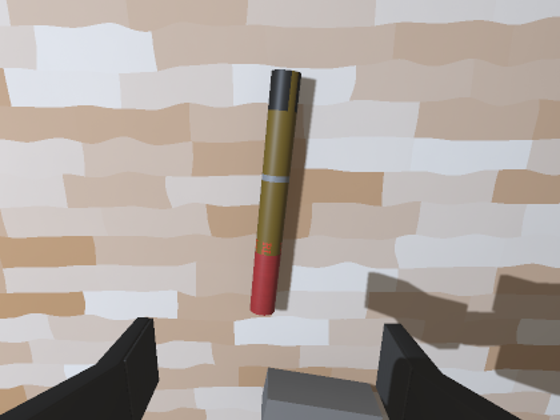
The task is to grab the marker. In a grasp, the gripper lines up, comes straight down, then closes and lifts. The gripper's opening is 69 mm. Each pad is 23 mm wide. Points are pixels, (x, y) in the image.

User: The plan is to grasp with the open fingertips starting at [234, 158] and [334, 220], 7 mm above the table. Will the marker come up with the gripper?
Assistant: Yes
